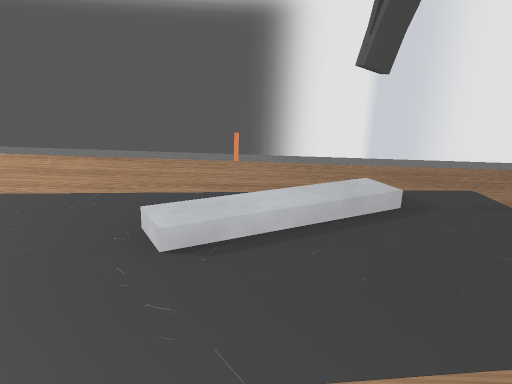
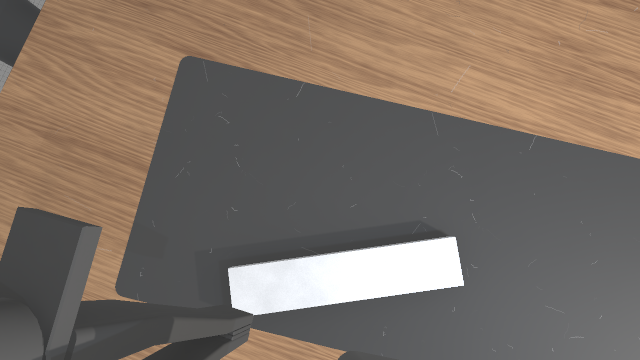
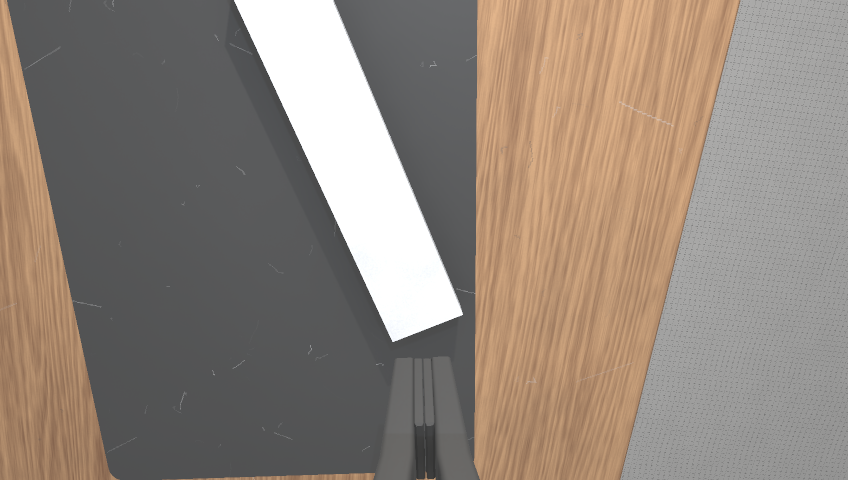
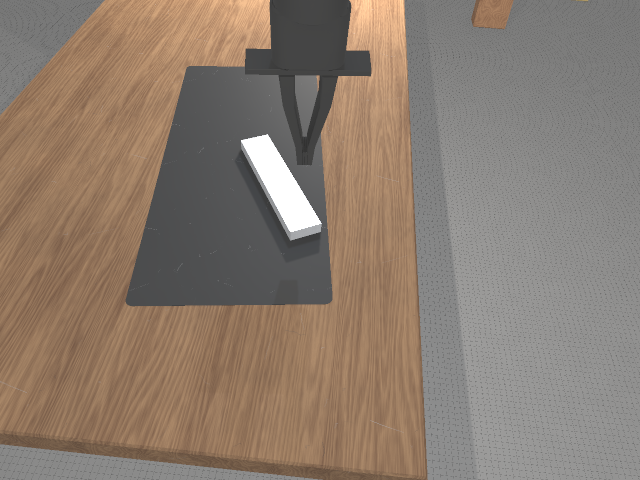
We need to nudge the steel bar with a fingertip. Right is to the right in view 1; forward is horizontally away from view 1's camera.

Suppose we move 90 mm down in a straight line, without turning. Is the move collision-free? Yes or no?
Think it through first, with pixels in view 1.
Path of the gripper's tip: [371, 69] to [357, 197]
Height above the table: 94 mm to 4 mm
After 78 mm, a finger hits the steel bar at [367, 182].
Answer: No
